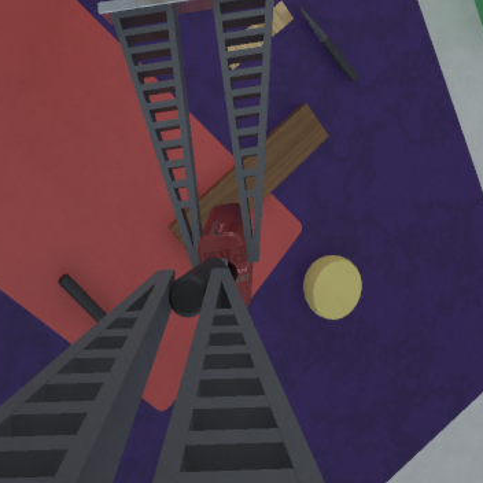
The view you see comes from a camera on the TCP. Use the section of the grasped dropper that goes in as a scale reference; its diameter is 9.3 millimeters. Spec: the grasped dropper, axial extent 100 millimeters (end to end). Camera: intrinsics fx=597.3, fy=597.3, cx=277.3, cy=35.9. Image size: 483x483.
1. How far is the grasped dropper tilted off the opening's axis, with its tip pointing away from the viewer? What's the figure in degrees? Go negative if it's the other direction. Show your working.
Tip at (225, 260)
50 mm back along its center line: (211, 274)
If it were straight, that would be at (214, 314)
The difference has a component of 37.0 px toward the viewer
At about 3.12 px/mm, that's 37.0 / 3.12 = 11.9 mm
Its rear end leans asin(11.9 / 50) = 14° that way, so its tip points away from the viewer
Answer: 14
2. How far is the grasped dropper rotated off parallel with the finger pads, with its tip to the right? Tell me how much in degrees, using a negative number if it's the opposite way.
1
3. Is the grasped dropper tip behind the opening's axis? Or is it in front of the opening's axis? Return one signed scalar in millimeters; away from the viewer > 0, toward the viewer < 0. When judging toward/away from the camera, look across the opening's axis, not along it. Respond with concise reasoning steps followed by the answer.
Tip at (225, 260), opening at (225, 274)
Gap along the axis ≈ 0.4 mm
Pushed straight in, it lands at (225, 260)
Its miss has a component of 13.4 px toward the viewer
Scale that way ≈ 2.48 px/mm
Offset = 13.4 / 2.48 = 5.4 mm
Answer: -5.4
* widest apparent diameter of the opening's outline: 26 px
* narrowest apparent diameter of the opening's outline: 25 px
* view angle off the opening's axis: 20°
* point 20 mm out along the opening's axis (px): (221, 293)
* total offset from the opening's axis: 5.5 mm
